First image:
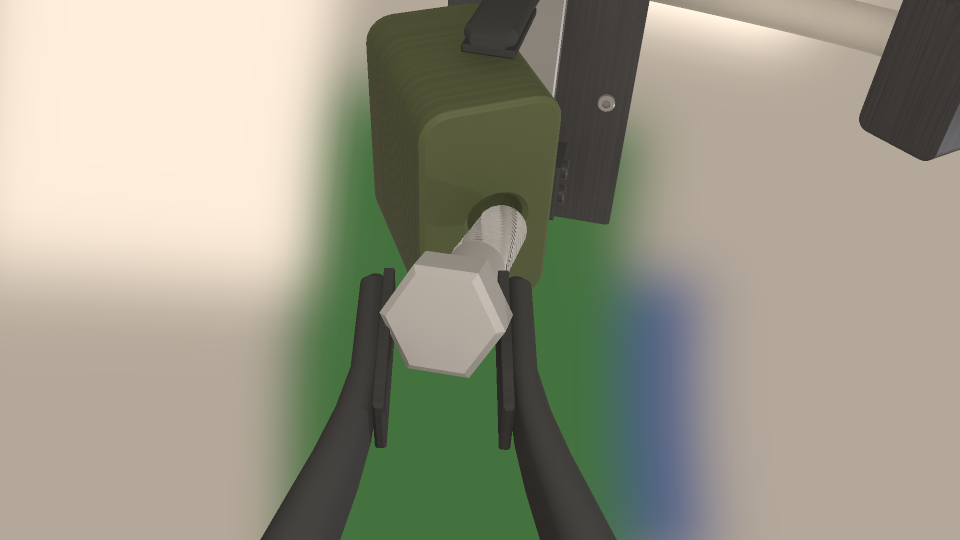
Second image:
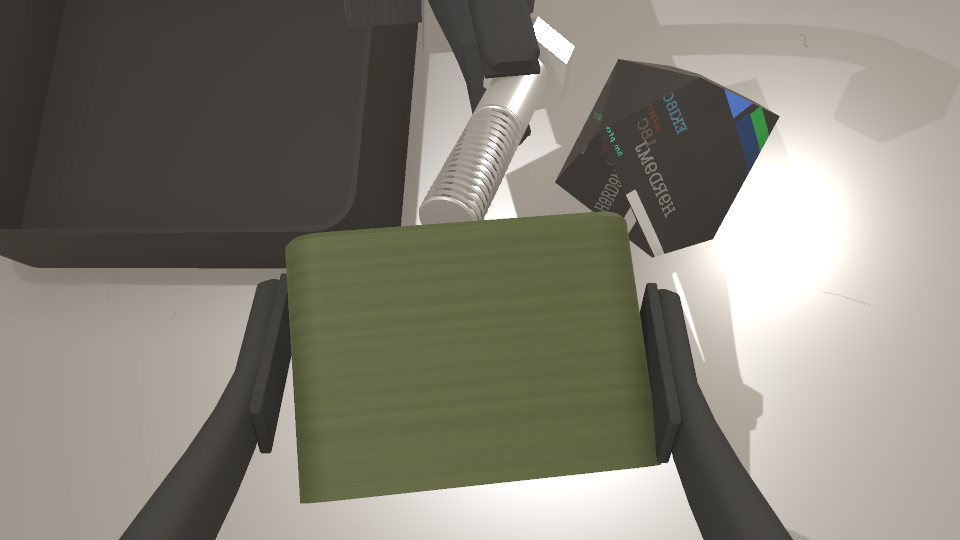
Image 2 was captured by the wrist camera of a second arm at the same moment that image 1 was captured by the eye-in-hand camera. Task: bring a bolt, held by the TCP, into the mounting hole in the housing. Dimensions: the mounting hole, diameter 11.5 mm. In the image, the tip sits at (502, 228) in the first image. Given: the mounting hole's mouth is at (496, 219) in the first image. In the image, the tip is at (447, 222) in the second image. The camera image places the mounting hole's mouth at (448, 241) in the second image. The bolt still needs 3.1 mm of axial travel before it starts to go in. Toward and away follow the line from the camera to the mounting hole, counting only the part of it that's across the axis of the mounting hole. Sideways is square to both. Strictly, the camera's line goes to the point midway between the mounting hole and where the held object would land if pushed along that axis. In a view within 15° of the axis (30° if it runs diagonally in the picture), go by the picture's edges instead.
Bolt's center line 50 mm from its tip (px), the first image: (443, 318)
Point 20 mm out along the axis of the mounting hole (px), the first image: (535, 288)
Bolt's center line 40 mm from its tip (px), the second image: (517, 88)
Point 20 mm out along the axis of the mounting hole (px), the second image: (436, 120)
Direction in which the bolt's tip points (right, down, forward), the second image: [-0.31, 0.66, -0.68]
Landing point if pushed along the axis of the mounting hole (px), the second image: (449, 241)
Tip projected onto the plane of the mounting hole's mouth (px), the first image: (496, 219)

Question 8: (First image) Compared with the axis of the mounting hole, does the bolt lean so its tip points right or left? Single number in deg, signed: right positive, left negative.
15

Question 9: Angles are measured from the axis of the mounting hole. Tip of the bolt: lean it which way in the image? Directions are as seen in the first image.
Left

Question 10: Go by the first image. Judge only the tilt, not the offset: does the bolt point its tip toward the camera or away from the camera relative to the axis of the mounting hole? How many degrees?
Away, 38 deg

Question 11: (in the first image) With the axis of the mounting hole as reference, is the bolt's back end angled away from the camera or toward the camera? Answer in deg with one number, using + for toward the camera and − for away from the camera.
38
